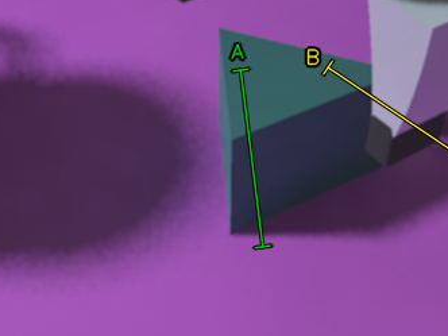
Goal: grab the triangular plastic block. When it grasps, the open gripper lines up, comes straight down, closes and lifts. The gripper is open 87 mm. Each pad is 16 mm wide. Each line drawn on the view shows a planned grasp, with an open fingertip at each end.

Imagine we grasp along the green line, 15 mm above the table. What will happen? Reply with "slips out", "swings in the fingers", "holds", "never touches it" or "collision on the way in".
holds
